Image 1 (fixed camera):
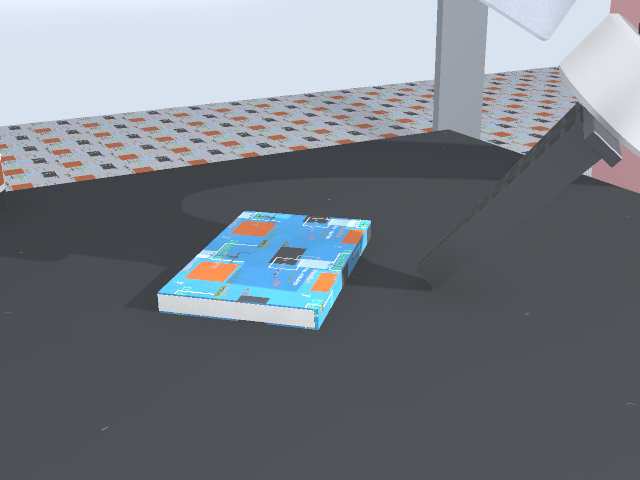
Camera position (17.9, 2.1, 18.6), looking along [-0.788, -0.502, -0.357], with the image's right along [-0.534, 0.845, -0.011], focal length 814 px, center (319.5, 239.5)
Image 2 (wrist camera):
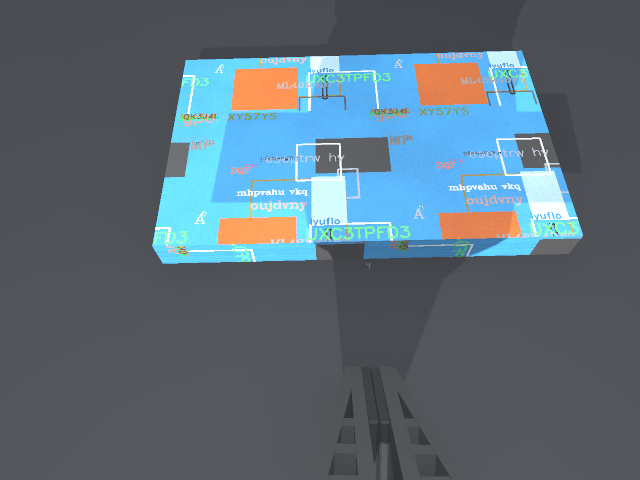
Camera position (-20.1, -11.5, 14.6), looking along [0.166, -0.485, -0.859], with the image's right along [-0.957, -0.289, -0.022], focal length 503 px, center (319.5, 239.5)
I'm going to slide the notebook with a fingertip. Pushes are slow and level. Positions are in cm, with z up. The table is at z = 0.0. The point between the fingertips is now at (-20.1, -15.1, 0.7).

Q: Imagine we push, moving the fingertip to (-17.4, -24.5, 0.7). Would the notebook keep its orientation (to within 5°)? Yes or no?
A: Yes
